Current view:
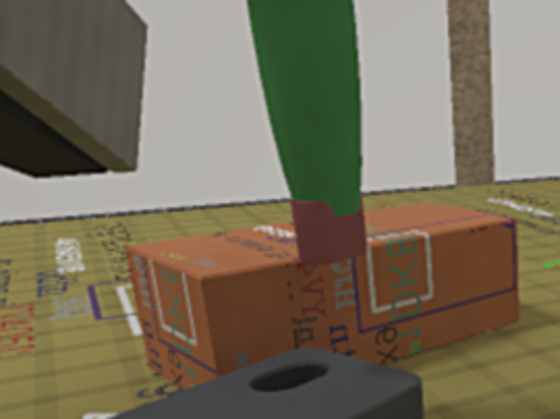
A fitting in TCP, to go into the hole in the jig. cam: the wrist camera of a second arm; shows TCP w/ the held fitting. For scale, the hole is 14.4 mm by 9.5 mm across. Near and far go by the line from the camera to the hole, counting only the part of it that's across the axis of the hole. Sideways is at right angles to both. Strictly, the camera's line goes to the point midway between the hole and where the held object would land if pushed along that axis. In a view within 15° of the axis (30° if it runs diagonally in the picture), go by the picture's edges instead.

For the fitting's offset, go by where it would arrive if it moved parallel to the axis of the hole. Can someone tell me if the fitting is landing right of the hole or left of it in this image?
It's landing right of it.

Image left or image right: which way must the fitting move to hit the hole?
Image left

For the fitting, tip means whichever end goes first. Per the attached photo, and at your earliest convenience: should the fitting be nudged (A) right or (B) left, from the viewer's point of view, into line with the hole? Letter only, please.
B

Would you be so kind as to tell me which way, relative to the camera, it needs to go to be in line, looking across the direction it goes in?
Toward the camera

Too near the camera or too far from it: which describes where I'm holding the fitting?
Too far from it.
